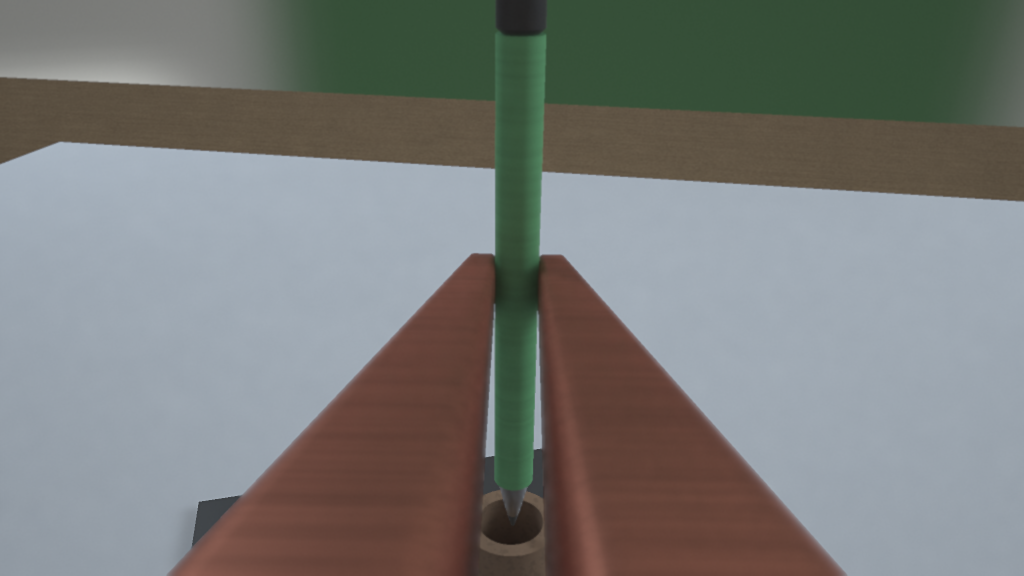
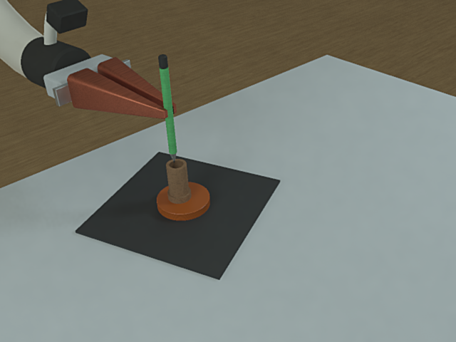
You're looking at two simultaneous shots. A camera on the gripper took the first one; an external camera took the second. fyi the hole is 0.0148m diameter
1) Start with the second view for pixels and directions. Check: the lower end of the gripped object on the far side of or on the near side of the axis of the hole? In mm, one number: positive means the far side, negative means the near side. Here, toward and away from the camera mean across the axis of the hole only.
1.5
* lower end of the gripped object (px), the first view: (512, 524)
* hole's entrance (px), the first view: (510, 520)
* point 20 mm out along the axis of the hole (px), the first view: (511, 449)
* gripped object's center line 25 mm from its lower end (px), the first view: (514, 433)
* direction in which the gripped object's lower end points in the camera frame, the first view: [-0.01, 0.90, 0.44]
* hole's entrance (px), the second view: (176, 164)
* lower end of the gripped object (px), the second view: (174, 162)
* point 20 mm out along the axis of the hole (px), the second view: (174, 148)
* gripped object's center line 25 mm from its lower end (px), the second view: (172, 142)
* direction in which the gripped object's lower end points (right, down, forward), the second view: [0.03, 0.82, 0.57]
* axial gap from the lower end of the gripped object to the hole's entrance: 1.2 mm
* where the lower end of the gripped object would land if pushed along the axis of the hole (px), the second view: (174, 163)
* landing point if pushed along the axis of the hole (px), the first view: (512, 528)

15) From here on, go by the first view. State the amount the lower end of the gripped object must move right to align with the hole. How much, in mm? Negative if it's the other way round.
-0.4
